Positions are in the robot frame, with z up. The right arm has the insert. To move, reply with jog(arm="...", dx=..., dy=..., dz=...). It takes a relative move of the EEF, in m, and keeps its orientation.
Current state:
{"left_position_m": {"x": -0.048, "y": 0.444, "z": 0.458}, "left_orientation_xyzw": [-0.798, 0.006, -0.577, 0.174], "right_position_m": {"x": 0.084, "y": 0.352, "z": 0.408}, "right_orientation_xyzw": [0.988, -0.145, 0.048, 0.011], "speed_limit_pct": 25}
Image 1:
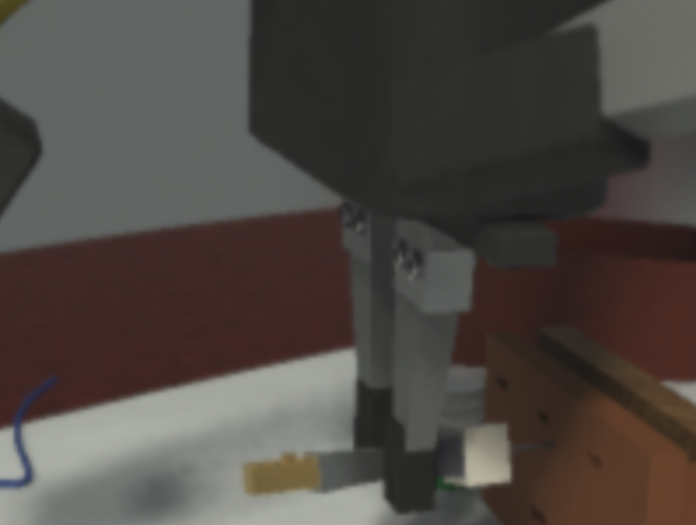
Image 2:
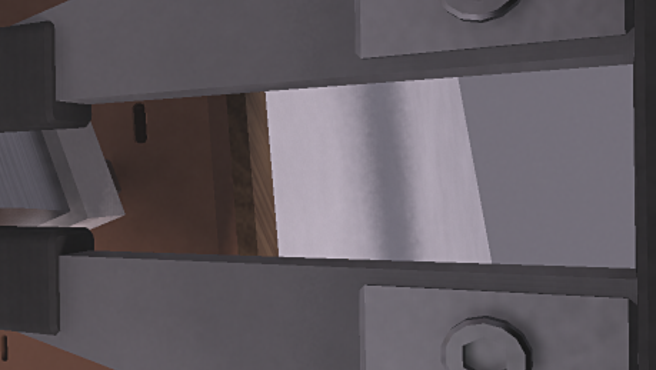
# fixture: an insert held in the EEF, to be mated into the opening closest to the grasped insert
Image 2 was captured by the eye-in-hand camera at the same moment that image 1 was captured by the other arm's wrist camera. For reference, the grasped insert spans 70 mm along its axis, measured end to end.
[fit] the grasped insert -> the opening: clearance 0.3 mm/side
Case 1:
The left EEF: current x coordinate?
-0.048
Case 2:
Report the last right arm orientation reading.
[0.988, -0.145, 0.048, 0.011]
